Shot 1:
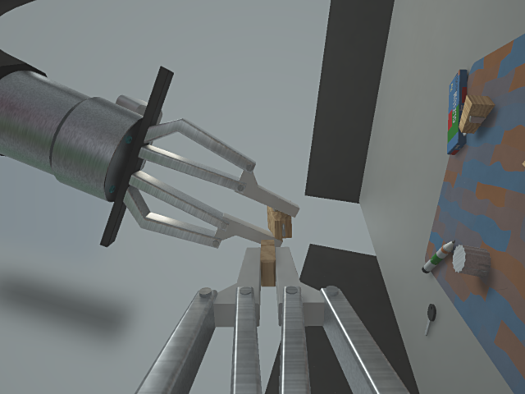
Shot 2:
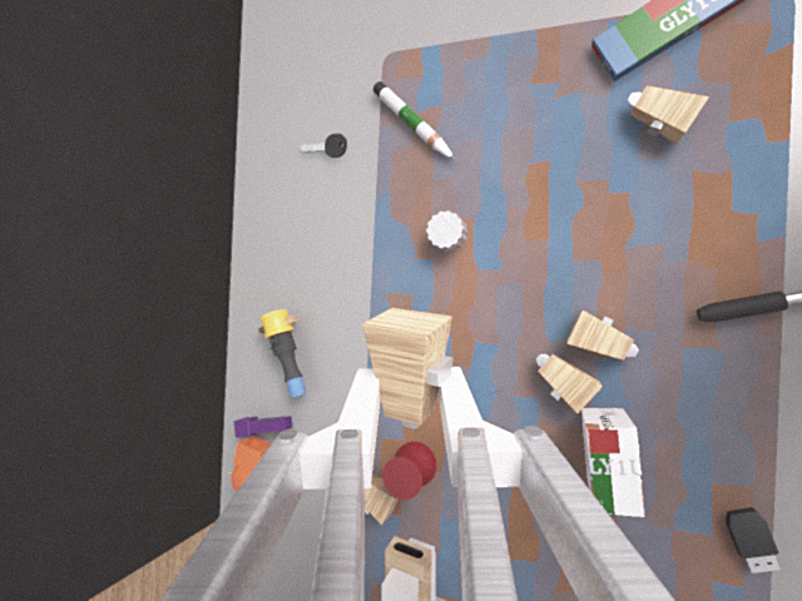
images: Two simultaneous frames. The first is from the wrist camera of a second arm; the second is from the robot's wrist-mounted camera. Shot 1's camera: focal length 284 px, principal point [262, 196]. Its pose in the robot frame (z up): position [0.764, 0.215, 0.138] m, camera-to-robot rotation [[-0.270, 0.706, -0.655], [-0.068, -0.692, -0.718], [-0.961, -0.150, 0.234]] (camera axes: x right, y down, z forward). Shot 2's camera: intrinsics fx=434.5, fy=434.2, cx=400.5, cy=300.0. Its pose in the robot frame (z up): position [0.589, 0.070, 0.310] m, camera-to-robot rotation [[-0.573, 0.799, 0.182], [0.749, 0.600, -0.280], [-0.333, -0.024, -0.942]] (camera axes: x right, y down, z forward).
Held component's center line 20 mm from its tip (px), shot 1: [281, 222]
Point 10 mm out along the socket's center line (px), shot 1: [267, 244]
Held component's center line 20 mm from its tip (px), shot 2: [409, 374]

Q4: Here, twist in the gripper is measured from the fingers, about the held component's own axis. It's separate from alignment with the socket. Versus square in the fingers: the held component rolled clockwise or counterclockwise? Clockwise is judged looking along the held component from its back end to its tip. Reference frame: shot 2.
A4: Clockwise

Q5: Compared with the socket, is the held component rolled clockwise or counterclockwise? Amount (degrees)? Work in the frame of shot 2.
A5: 1.8° clockwise

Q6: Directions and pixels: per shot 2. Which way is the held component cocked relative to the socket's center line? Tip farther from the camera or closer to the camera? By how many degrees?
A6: 1.9° farther

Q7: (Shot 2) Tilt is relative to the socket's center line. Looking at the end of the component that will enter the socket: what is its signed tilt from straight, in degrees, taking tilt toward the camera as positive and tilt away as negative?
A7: -1.9°
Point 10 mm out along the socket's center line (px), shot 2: [408, 525]
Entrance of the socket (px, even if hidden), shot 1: [267, 251]
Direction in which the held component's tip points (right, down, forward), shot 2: [0.02, 0.96, 0.28]
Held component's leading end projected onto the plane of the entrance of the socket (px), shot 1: [288, 259]
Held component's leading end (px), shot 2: [410, 426]
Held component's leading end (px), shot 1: [284, 232]
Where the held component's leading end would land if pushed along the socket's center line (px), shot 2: [409, 522]
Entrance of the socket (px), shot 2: [408, 550]

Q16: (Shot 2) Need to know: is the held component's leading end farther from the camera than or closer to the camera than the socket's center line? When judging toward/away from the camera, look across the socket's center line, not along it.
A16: Farther

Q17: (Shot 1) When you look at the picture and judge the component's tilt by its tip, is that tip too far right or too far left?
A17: The tip is too far right.

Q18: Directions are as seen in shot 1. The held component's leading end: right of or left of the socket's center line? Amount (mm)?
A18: 11 mm right

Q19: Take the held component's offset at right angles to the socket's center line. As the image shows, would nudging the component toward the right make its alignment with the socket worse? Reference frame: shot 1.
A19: Yes
